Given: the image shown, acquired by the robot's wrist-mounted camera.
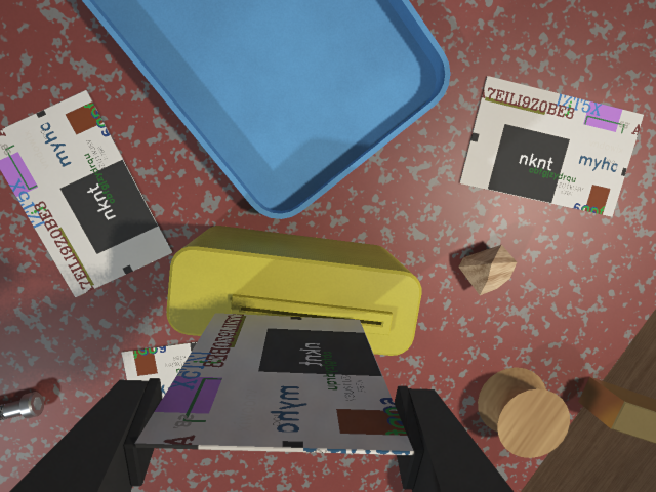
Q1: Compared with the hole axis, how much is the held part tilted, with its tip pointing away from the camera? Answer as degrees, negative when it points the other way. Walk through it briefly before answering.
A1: If it were straight, the held part would be seen about 18° from end-on
It's seen about 17° from end-on
Its back end leans 18 - 17 = 1° closer to the camera, so its tip points farther from the camera
Answer: 1

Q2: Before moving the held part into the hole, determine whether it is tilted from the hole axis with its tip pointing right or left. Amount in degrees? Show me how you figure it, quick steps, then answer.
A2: Tip at [288, 317]
50 mm back along its center line: [283, 372]
If it were straight, that would be at [286, 376]
The difference has a component of 2.5 px left
At about 3.72 px/mm, that's 2.5 / 3.72 = 0.7 mm
Its back end leans asin(0.7 / 50) = 1° that way, so its tip points right
Answer: 1° right

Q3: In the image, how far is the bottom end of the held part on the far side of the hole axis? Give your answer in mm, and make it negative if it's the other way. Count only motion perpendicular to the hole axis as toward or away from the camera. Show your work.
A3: Tip at [288, 317], hole at [312, 316]
Gap along the axis ≈ 2.5 mm
Pushed straight in, it lands at [288, 315]
Its miss has a component of 2.6 px closer to the camera
Scale that way ≈ 2.52 px/mm
Offset = 2.6 / 2.52 = 1.0 mm
Answer: -1.0

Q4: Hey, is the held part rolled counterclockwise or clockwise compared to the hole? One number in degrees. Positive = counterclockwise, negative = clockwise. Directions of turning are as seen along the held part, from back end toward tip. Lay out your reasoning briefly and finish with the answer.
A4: Across its tip, its midline runs from [219, 314] to [355, 320]
Matched to the hole, that would run from [219, 309] to [355, 324]
So it's rolled about 4° counterclockwise
Answer: 4

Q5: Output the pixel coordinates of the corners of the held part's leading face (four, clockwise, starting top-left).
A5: [219, 312], [355, 319], [355, 321], [219, 315]

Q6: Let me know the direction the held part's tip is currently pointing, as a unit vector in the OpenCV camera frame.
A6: [-0.06, -0.15, 0.99]

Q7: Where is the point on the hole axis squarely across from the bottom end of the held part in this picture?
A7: [312, 318]
